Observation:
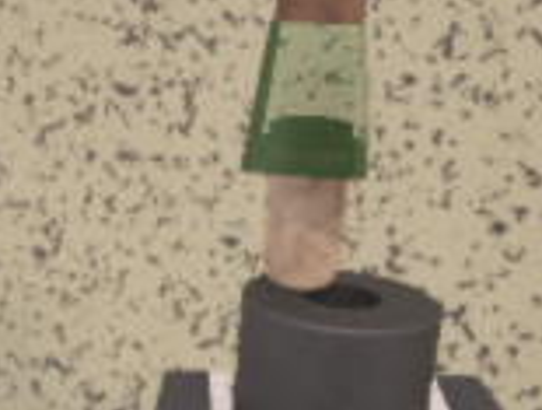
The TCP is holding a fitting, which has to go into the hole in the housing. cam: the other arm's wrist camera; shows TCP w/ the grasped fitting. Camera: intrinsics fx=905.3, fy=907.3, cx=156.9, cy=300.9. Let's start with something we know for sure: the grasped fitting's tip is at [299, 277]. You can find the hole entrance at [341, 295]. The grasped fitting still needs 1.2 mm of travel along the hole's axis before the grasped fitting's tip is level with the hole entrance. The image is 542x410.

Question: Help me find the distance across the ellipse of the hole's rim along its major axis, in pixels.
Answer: 82 px

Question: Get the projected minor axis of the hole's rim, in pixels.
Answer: 24 px

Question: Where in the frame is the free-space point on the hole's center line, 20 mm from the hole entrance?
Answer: [364, 95]

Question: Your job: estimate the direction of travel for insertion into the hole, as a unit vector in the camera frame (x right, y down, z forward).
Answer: [-0.04, 0.95, 0.32]

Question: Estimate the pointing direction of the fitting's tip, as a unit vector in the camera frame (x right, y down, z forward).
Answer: [-0.01, 0.92, 0.38]

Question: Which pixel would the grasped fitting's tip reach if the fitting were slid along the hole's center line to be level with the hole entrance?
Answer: [298, 288]

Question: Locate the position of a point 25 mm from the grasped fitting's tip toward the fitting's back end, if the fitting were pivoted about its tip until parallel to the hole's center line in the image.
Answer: [324, 23]

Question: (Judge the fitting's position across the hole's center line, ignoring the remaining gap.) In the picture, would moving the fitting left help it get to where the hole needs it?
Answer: No

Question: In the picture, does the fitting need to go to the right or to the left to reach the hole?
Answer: It needs to go to the right.

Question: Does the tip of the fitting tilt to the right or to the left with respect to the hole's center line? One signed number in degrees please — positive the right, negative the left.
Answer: 1

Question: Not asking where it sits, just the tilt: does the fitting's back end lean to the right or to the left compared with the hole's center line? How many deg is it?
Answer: left, 1°

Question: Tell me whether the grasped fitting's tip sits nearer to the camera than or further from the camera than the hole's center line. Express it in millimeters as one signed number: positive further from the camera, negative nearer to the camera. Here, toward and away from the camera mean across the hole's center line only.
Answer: 0.9

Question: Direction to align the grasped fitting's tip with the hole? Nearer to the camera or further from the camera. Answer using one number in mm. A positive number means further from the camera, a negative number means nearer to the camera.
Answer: -0.9

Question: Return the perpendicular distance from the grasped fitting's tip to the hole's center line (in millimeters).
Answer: 4.4 mm
